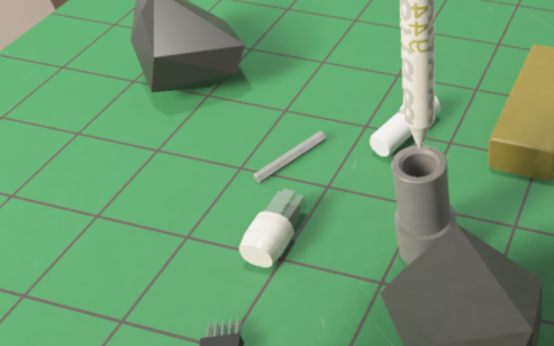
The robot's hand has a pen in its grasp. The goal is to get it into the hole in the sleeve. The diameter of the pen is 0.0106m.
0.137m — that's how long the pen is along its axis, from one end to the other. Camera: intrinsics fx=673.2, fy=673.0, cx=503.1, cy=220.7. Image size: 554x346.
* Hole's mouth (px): [419, 162]
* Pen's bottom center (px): [420, 147]
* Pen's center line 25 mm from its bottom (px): [419, 90]
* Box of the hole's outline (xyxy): [401, 151, 436, 175]
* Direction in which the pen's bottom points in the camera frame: [-0.07, 0.71, 0.70]
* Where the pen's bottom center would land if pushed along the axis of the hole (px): [420, 154]
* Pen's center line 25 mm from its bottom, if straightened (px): [414, 92]
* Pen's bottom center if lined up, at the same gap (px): [418, 155]
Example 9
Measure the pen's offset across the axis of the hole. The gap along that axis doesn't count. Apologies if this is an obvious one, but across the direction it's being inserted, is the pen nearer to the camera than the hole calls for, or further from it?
further
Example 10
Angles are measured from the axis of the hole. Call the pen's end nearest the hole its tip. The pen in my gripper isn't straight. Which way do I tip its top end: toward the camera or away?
Toward the camera.
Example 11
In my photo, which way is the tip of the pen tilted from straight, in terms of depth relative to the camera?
Toward the camera
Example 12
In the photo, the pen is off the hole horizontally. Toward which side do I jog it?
The left side
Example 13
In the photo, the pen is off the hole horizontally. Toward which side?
The right side
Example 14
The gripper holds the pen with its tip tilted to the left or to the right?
The tip is tilted to the left.
